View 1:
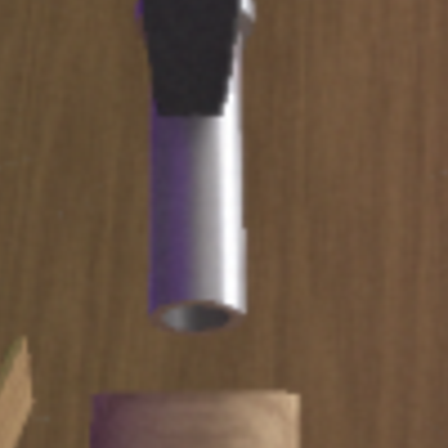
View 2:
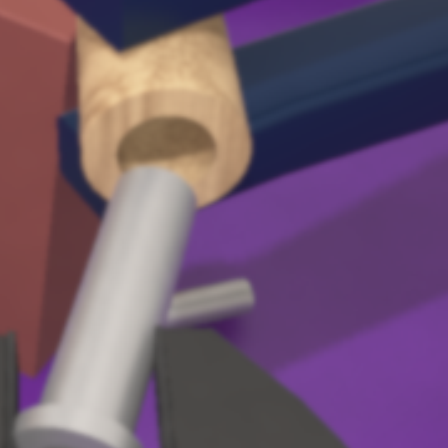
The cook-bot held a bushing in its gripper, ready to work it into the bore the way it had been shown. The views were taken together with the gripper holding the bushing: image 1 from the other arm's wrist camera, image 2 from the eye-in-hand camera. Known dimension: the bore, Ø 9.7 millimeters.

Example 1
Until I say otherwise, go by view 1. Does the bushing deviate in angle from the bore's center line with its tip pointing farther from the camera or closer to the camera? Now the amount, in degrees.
closer, 16°
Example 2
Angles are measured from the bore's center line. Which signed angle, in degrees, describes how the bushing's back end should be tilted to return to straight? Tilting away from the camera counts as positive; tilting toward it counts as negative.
-16°
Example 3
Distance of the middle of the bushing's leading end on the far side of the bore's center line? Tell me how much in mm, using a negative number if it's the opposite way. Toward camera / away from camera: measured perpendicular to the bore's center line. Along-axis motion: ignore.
1.5
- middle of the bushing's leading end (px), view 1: (196, 318)
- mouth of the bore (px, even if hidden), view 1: (194, 395)
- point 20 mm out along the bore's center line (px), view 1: (196, 142)
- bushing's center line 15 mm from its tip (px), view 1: (195, 150)
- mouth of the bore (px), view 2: (166, 154)
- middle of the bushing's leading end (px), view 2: (155, 197)
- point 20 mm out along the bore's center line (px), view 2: (185, 315)
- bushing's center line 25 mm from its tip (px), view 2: (86, 421)
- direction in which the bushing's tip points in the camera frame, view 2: [0.26, -0.71, 0.66]
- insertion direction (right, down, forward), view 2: [-0.02, -0.71, 0.70]
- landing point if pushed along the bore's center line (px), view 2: (151, 154)
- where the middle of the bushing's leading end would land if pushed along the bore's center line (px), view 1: (196, 395)
